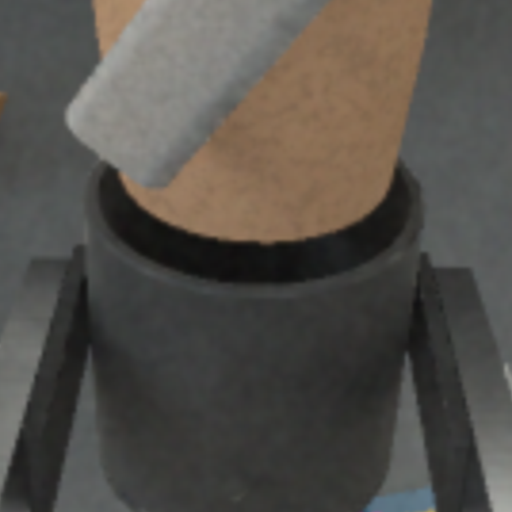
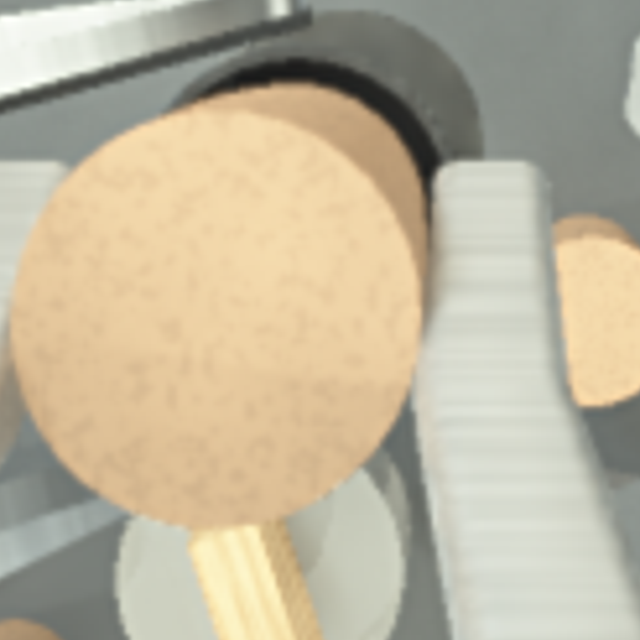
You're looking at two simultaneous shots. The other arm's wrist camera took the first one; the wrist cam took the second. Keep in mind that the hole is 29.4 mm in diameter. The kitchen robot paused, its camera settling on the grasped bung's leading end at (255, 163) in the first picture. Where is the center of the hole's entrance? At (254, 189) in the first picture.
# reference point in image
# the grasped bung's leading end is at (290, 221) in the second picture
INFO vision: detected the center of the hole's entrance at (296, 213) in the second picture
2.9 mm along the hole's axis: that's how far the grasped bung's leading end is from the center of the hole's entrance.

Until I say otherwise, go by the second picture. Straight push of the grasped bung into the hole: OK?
Yes. It's lined up and straight, so slide it straight in.
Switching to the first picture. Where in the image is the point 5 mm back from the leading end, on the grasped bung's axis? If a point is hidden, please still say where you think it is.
(257, 115)
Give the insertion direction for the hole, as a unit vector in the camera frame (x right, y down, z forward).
[-0.02, 0.81, 0.59]
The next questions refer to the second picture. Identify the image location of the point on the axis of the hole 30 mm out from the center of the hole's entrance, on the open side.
(224, 307)
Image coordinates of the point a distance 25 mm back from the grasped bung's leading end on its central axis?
(230, 299)
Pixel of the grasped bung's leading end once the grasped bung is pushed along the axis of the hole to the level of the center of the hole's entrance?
(296, 213)
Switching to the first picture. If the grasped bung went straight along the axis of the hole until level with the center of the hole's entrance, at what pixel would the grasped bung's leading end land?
(254, 189)
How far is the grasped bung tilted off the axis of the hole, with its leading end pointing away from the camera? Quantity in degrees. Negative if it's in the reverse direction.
0
